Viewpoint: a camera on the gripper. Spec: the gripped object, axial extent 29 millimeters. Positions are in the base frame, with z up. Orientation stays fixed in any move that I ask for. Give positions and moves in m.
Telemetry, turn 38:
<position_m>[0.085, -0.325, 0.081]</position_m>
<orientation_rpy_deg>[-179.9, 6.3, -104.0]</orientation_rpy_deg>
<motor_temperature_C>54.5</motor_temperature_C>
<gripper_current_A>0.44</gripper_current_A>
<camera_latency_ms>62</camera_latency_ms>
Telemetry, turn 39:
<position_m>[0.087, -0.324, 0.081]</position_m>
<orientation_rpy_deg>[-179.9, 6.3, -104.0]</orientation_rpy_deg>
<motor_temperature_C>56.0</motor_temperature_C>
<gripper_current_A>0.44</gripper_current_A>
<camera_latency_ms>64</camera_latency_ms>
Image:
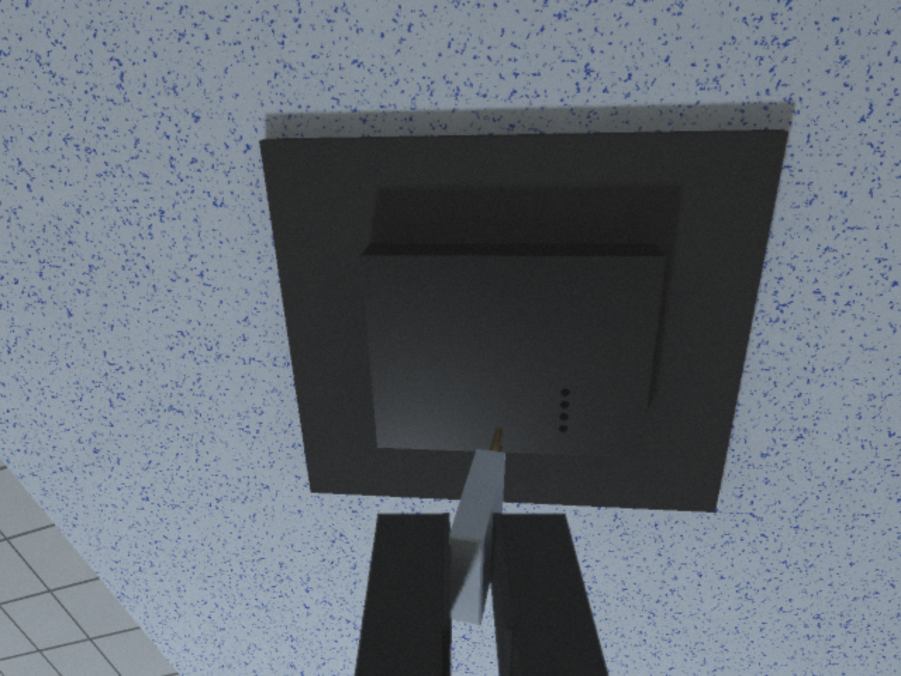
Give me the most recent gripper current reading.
0.44 A

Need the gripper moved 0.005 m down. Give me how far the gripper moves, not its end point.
[0.000, 0.000, -0.005]

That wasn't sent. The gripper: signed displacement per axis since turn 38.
[0.002, 0.001, 0.000]

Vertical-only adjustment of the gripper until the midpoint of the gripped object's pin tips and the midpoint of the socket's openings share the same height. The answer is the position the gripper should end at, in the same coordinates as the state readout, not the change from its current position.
[0.087, -0.324, 0.036]
